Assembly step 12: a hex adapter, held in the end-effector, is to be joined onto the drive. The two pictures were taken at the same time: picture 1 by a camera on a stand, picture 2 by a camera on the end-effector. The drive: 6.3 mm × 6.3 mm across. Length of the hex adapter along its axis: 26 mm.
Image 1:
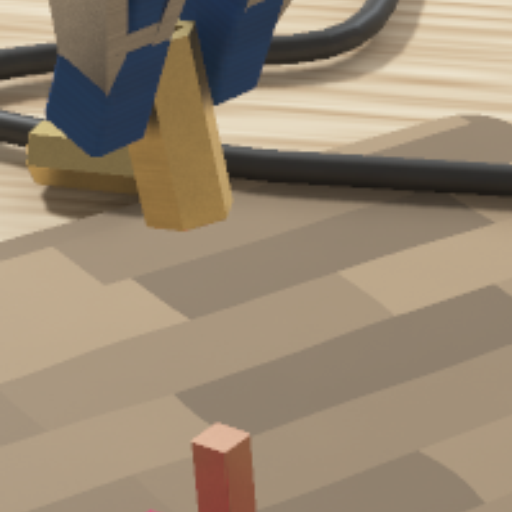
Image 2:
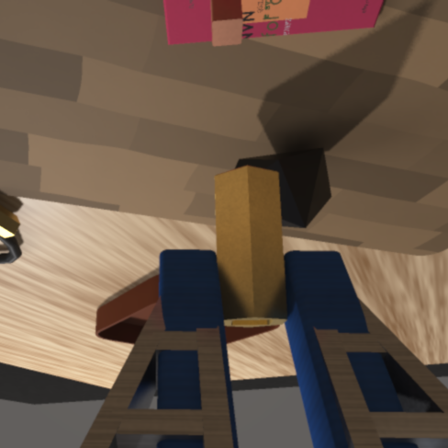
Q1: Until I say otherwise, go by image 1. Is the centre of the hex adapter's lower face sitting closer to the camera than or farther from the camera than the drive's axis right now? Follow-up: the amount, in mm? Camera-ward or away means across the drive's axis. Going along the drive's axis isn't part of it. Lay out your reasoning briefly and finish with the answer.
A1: Image 1: leading end at (190, 215), drive at (220, 437)
Image 2: leading end at (245, 180), drive at (227, 32)
Let g be the gap along the axis, d the offset away from image 1's camera, and s the offset to the right in image 1
s ≈ -1.4 mm
In image 1 it looks 31.2 mm out along the axis: 0.86 g + 0.51 d = 31.2
In image 2 it looks 1.7 mm across the axis (right is positive): -0.81 d - 0.59 s = 1.7
Solving: g = 36.9 mm, d = -1.1 mm
Final answer: closer, 1.1 mm

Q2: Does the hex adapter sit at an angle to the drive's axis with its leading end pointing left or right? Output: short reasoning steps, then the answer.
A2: Leading end at (190, 215)
10 mm back along its center line: (175, 147)
If it were straight, that would be at (184, 149)
The difference has a component of 8.8 px left
At about 7.47 px/mm, that's 8.8 / 7.47 = 1.2 mm
Its tail end leans asin(1.2 / 10) = 7° that way, so its leading end points right
Final answer: right

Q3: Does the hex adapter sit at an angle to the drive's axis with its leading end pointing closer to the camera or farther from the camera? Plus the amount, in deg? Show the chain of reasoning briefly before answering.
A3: Leading end at (190, 215)
10 mm back along its center line: (175, 147)
If it were straight, that would be at (184, 149)
The difference has a component of 3.2 px farther from the camera
At about 3.05 px/mm, that's 3.2 / 3.05 = 1.0 mm
Its tail end leans asin(1.0 / 10) = 6° that way, so its leading end points closer to the camera
Final answer: closer, 6 degrees

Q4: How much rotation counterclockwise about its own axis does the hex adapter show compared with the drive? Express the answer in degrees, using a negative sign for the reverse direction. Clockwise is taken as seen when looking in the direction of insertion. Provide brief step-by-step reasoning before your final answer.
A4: Across its leading end, its midline runs from (156, 211) to (225, 219)
Matched to the drive, that would run from (156, 211) to (224, 219)
So it's rolled about 1° counterclockwise
Final answer: +1
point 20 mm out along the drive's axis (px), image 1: (210, 318)
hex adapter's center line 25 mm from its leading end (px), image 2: (251, 314)
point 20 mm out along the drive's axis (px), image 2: (231, 106)
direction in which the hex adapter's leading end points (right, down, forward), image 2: [0.00, -0.97, 0.23]
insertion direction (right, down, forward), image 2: [0.01, -0.93, 0.38]
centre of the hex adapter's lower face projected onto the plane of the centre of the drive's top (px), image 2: (235, 33)
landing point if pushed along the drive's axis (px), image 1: (211, 442)

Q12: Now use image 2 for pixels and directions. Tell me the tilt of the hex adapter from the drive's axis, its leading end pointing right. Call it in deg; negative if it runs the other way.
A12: +1
